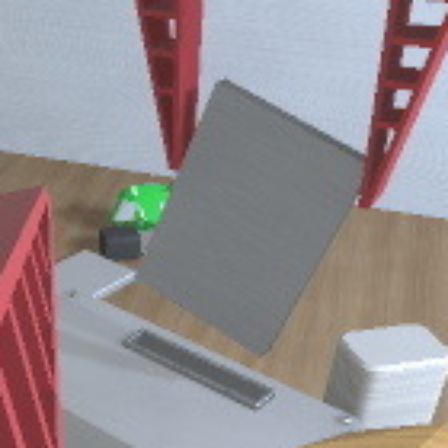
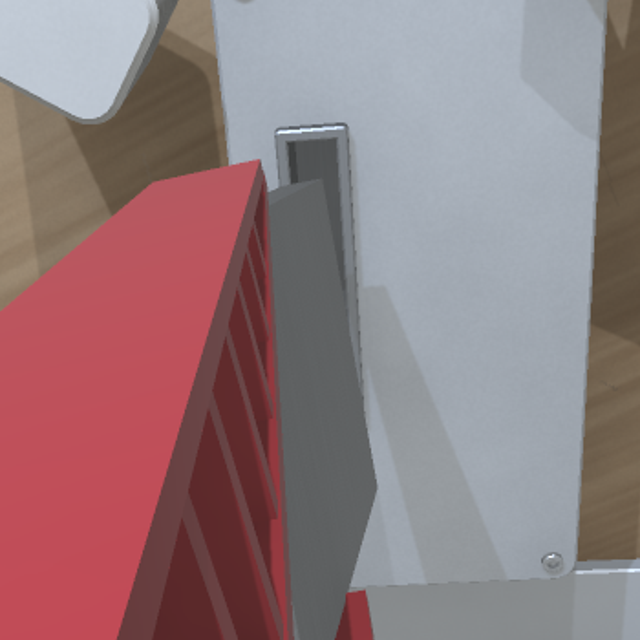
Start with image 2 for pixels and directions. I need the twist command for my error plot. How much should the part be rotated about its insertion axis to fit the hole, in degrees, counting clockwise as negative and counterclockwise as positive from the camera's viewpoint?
-8°
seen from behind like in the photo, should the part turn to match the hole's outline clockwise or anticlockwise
clockwise
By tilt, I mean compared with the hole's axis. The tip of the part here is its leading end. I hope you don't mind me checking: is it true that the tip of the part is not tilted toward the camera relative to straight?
Yes
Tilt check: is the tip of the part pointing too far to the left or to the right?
right
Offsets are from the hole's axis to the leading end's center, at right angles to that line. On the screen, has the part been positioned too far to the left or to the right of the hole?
It has been positioned too far to the right.
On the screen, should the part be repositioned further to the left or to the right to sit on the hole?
It should be repositioned further to the left.
